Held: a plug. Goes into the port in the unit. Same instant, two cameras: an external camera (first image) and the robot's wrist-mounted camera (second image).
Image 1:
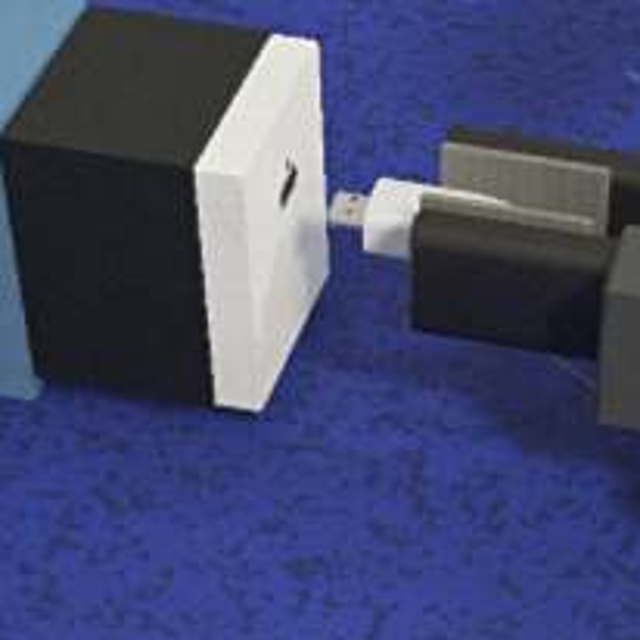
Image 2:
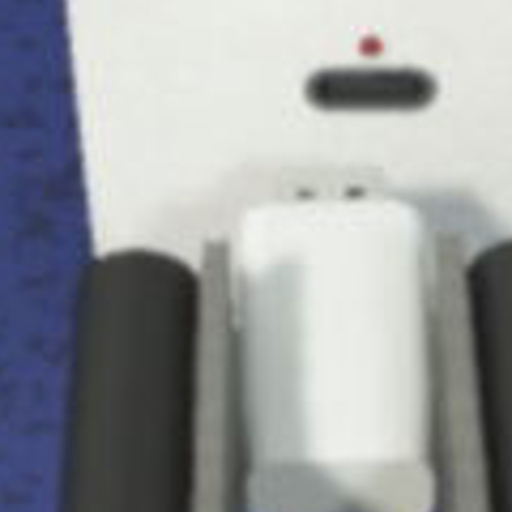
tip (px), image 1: (332, 208)
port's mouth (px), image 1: (288, 186)
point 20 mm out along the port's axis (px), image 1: (398, 203)
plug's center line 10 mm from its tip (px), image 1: (388, 217)
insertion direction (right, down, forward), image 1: [-0.98, -0.18, 0.12]
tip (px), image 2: (329, 174)
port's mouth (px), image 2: (370, 89)
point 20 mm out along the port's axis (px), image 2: (372, 268)
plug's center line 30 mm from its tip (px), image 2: (340, 487)
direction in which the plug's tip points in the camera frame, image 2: [-0.04, -0.58, 0.82]
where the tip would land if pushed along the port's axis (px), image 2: (330, 98)
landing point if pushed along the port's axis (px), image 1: (283, 200)

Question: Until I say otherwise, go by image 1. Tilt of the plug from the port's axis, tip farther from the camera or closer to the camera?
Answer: closer

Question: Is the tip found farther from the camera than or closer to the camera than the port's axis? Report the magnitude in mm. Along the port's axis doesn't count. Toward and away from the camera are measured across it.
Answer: closer, 2.1 mm

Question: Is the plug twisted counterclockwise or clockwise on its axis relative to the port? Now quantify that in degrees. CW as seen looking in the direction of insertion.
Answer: 0°

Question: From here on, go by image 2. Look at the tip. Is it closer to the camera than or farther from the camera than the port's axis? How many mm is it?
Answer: farther, 1.0 mm
